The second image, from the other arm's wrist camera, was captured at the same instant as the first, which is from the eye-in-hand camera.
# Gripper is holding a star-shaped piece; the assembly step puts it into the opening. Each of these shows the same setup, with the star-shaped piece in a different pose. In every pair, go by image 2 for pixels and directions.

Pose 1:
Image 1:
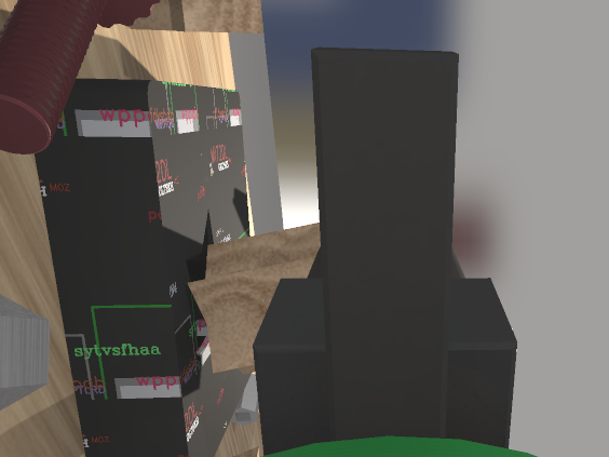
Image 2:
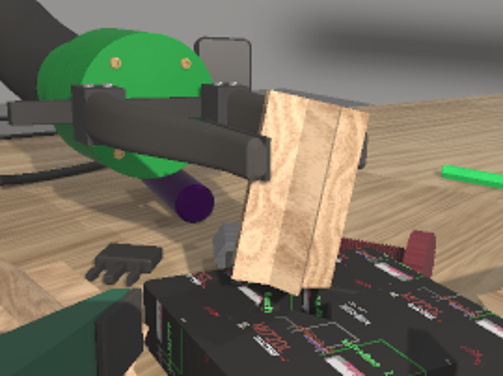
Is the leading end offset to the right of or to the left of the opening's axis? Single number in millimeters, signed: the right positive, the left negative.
-7.4
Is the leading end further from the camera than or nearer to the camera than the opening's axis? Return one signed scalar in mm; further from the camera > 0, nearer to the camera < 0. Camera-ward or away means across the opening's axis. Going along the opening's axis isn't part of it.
+4.5
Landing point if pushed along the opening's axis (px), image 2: [275, 288]
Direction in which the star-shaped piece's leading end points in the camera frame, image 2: [-0.22, 0.96, 0.15]

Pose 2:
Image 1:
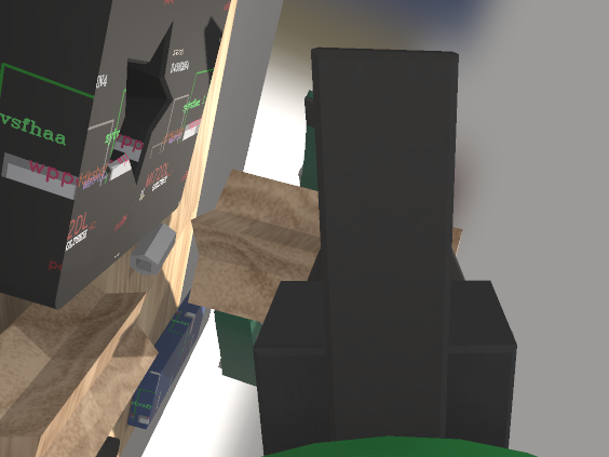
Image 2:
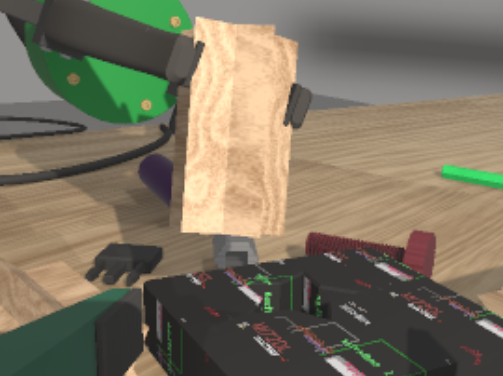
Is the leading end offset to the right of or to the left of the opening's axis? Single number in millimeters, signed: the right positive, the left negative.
-24.6
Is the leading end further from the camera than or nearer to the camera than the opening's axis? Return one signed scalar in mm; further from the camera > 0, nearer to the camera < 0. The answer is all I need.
-10.4
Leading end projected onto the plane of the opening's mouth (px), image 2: [224, 305]
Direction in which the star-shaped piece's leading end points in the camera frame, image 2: [-0.08, 1.00, 0.05]

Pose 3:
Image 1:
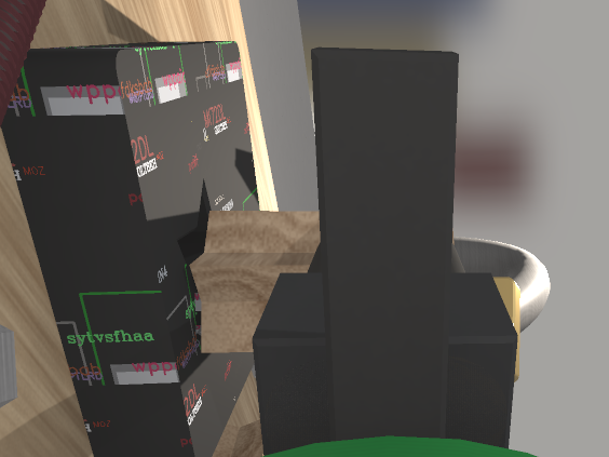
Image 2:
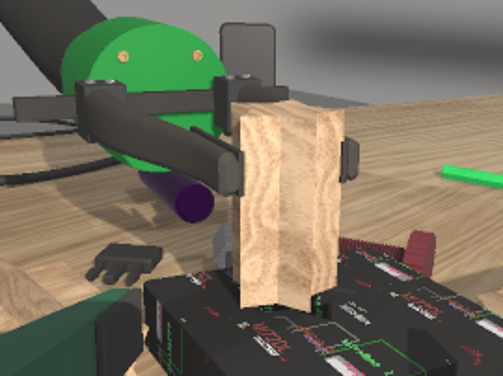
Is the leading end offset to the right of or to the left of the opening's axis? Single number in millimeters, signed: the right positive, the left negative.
-5.2
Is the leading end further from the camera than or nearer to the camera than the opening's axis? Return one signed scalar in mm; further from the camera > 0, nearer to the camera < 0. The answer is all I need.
+1.0
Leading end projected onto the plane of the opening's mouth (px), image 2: [281, 292]
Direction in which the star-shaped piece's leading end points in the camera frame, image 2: [-0.06, 0.94, 0.34]
